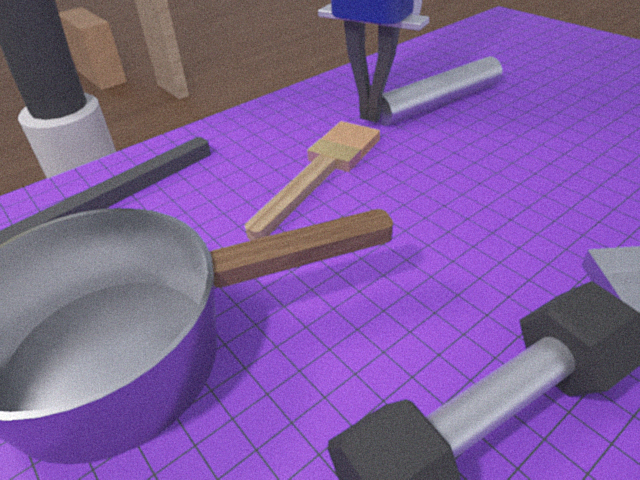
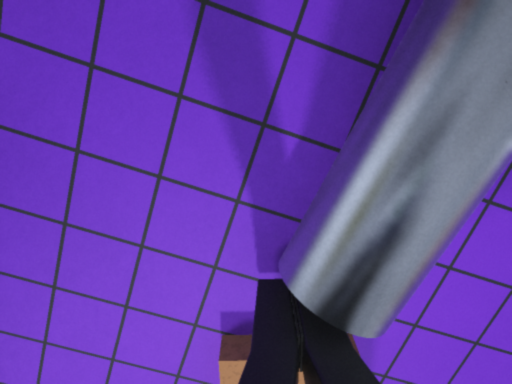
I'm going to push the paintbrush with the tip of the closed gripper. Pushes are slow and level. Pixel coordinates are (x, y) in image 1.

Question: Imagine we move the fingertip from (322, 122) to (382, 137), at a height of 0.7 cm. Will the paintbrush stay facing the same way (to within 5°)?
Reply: No
